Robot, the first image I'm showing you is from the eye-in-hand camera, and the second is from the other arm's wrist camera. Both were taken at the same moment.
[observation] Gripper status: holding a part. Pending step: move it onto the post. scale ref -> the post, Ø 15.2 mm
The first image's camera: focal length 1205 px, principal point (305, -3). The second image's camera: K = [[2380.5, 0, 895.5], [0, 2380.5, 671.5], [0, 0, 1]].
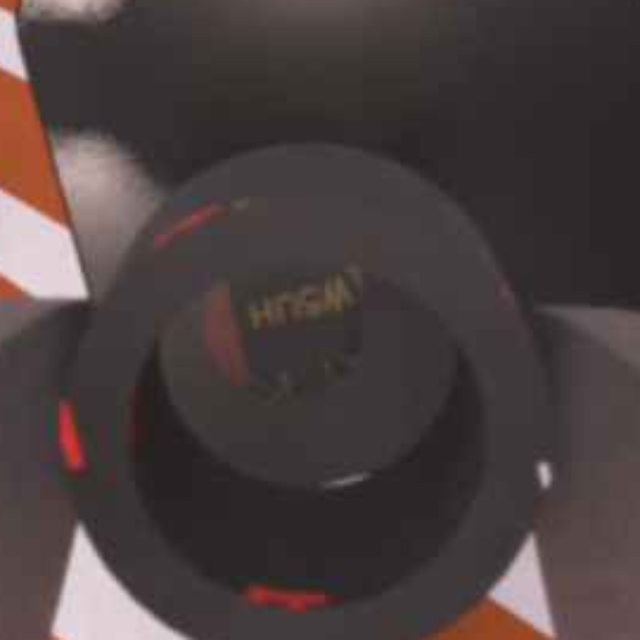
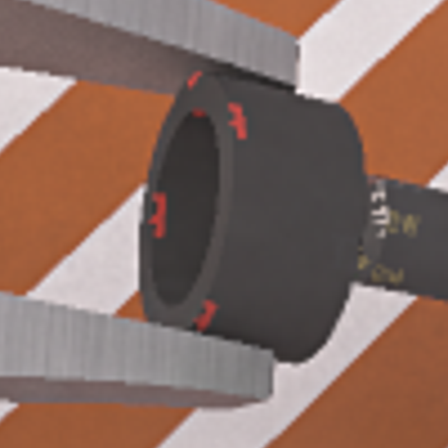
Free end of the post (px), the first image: (284, 328)
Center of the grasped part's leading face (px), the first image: (308, 343)
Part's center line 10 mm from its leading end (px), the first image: (307, 391)
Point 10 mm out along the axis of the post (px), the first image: (281, 372)
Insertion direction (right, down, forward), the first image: [0.01, -0.09, 1.00]
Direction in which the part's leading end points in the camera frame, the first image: [0.01, -0.09, 1.00]
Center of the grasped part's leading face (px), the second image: (313, 234)
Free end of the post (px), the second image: (350, 226)
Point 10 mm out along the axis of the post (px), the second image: (280, 212)
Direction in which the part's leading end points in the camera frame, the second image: [0.81, 0.08, 0.58]
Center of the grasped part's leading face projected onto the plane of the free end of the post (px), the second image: (351, 241)
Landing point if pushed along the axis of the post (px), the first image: (308, 321)

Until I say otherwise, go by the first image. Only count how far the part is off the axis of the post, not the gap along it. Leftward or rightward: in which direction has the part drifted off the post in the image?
Rightward

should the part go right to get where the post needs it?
no

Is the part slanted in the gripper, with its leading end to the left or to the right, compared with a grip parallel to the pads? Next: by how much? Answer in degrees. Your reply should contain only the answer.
0 degrees

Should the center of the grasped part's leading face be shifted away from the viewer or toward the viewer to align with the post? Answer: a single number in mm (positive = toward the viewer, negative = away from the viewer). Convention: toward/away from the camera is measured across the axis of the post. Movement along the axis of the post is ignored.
-0.8

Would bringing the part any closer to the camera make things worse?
Yes

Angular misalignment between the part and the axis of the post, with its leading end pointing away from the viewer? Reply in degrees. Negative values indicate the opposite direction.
0
